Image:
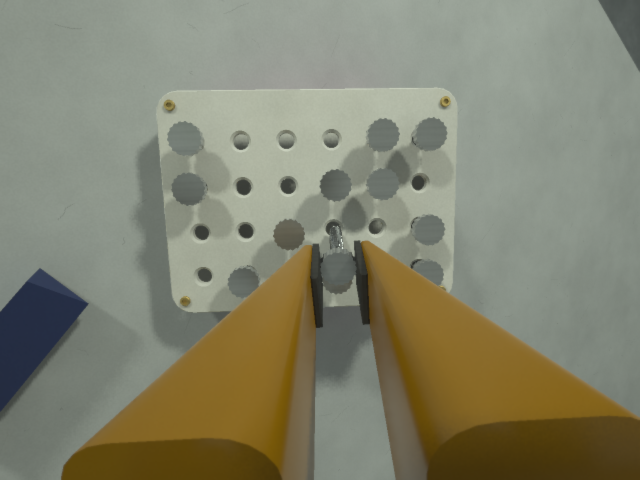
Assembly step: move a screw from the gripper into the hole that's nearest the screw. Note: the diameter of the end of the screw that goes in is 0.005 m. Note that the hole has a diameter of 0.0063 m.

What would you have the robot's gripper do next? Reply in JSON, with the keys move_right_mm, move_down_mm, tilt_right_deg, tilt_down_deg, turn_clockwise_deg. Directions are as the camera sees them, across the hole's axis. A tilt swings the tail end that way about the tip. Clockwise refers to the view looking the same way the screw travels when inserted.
{"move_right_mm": -0.6, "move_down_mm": -0.7, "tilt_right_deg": 4, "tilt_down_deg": -14, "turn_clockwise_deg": 0}
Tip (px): (335, 231)
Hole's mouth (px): (333, 229)
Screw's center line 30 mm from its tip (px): (338, 264)
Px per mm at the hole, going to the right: 2.4
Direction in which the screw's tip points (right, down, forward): [0.01, -0.38, 0.92]
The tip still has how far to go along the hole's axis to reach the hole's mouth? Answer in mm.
Hard to tell when looking along the axis: about 0 to 9 mm. A side view would settle it.
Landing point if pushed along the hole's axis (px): (334, 230)
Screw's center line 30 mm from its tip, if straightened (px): (344, 243)
